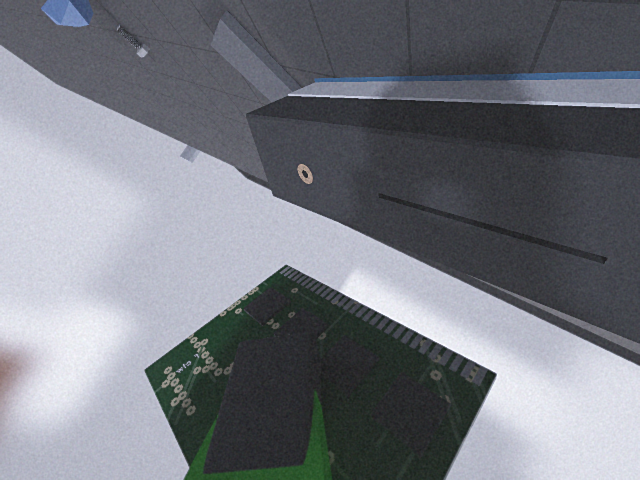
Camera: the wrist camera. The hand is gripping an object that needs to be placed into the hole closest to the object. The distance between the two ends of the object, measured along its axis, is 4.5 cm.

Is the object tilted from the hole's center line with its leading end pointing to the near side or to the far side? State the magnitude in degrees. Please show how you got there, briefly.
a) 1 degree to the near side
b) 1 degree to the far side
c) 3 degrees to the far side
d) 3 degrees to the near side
Leading end at (361, 304)
10 mm back along its center line: (334, 332)
If it were straight, that would be at (334, 333)
The difference has a component of 0.7 px to the near side
At about 1.4 px/mm, that's 0.7 / 1.4 = 0.5 mm
Its tail end leans asin(0.5 / 10) = 3° that way, so its leading end points to the far side
Answer: c
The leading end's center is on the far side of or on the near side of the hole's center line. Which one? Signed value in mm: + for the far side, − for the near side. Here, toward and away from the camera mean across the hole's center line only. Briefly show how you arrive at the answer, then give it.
Leading end at (361, 304), hole at (466, 220)
Gap along the axis ≈ 39.4 mm
Pushed straight in, it lands at (439, 220)
Its miss has a component of 15.5 px to the far side
Scale that way ≈ 2.65 px/mm
Offset = 15.5 / 2.65 = 5.8 mm
Answer: 5.8
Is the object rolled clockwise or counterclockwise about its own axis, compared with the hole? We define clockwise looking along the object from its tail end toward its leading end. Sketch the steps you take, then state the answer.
Across its leading end, its midline runs from (289, 266) to (491, 372)
Matched to the hole, that would run from (286, 259) to (488, 381)
So it's rolled about 6° counterclockwise
Answer: Counterclockwise
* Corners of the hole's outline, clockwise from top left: (380, 193), (604, 256), (600, 263), (380, 198)
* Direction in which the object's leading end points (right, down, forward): [0.69, -0.52, 0.50]
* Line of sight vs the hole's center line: 40 degrees
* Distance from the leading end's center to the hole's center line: 8.1 mm
